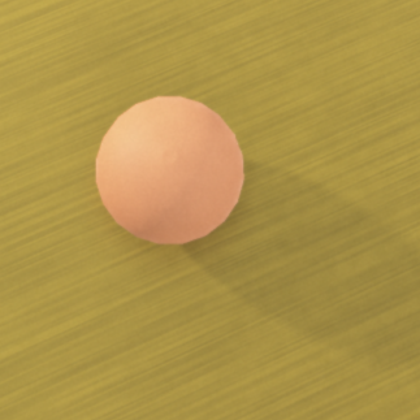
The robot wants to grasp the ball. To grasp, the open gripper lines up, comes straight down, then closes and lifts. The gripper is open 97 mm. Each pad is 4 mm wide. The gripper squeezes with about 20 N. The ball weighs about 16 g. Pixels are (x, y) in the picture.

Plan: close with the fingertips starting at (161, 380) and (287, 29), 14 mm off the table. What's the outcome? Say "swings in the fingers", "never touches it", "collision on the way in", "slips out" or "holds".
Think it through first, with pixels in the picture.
Way in: clear.
The fingers overlap it by 17 mm from their tips.
They meet a corner or a slope.
That's too steep for friction to hold.
Answer: slips out
